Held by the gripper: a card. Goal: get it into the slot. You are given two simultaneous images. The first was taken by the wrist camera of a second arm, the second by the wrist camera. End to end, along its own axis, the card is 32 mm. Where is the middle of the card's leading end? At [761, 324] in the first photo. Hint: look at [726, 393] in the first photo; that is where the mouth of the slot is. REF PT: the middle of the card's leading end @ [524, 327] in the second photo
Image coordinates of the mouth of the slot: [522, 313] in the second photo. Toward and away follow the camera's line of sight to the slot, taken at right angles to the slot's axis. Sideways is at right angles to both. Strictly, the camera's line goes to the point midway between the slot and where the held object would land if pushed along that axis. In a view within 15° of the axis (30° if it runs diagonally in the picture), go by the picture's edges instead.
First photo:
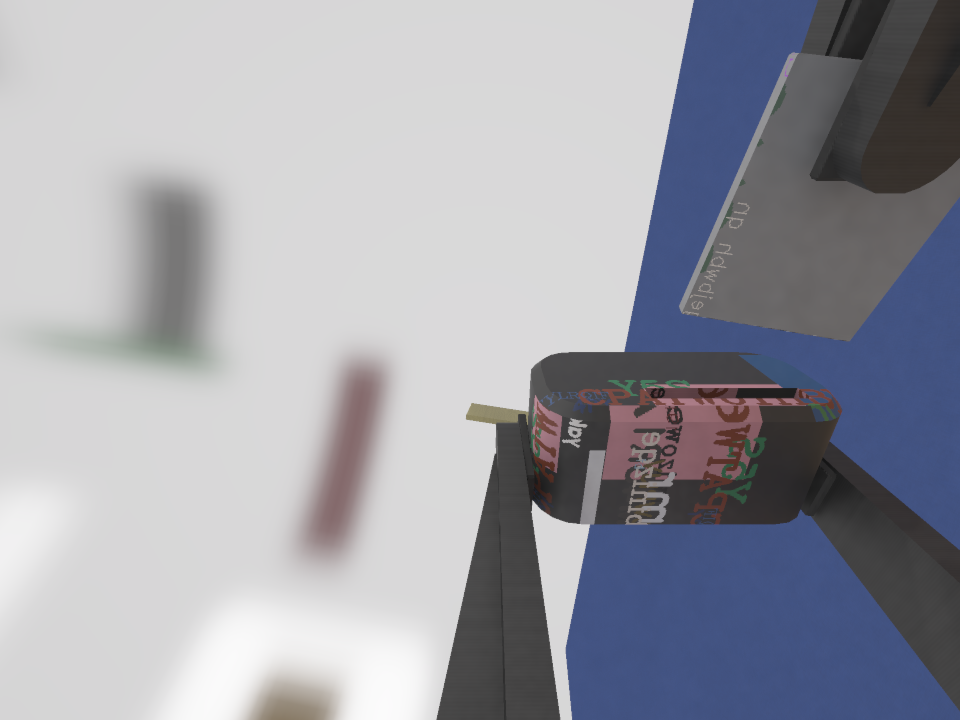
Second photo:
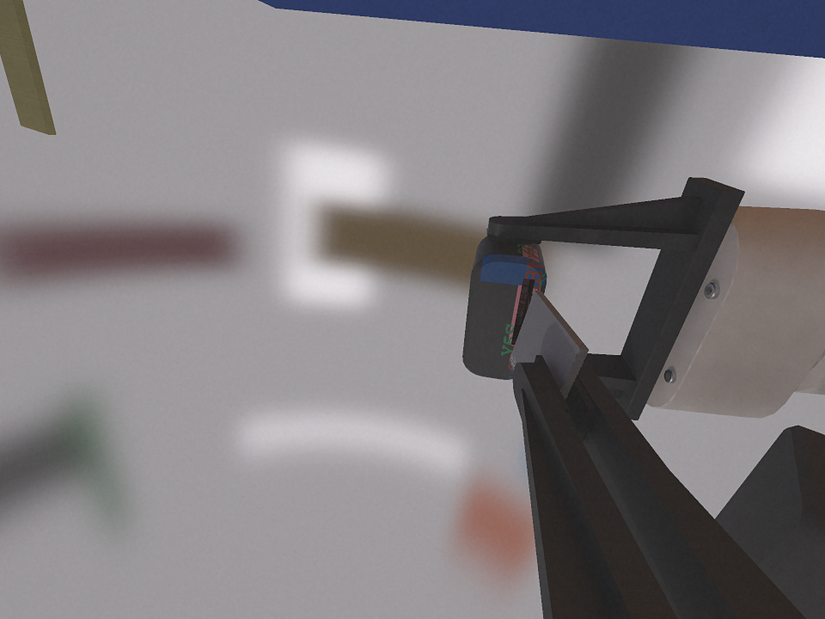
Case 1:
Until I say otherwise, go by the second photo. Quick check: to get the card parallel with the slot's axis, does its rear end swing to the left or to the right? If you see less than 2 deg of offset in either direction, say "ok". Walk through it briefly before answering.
Leading end at [524, 327]
30 mm back along its center line: [560, 389]
If it were straight, that would be at [528, 396]
The difference has a component of 31.7 px to the right
At about 4.67 px/mm, that's 31.7 / 4.67 = 6.8 mm
Its rear end leans asin(6.8 / 30) = 13° that way, so its leading end points to the left
=> Left
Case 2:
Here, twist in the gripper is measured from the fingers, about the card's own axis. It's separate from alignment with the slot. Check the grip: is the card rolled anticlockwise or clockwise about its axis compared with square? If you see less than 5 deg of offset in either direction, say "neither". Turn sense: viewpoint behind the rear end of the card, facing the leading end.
Clockwise
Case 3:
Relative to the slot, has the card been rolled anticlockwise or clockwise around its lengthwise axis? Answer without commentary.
Clockwise
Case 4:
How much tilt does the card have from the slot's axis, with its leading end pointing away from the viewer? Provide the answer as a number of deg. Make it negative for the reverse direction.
3
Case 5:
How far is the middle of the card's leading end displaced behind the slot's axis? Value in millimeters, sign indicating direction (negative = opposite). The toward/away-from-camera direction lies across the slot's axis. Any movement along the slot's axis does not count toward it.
-2.3
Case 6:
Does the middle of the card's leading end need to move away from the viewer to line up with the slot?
Yes
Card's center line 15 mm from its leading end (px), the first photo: [819, 226]
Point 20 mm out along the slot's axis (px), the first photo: [761, 270]
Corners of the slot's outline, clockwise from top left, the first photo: [644, 387], [797, 387], [812, 398], [652, 398]
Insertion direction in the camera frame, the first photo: [0.00, 0.91, 0.42]
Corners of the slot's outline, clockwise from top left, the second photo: [523, 278], [535, 279], [521, 345], [510, 344]
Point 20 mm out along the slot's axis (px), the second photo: [524, 349]
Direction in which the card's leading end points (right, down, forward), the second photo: [0.01, -0.42, 0.91]
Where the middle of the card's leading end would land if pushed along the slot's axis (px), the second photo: [523, 307]
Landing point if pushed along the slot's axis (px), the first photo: [740, 392]
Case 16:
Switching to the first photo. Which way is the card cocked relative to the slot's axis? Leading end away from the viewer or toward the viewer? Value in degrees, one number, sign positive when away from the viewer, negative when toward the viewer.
7
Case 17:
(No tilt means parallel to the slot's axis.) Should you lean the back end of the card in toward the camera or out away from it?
away
